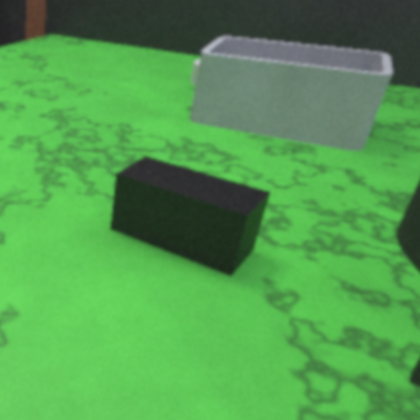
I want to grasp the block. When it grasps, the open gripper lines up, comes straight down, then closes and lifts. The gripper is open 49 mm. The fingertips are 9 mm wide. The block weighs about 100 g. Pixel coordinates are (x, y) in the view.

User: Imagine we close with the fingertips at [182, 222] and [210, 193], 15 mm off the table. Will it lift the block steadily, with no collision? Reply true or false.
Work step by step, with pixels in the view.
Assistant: Way in: a finger hits the block at [195, 192].
Answer: false
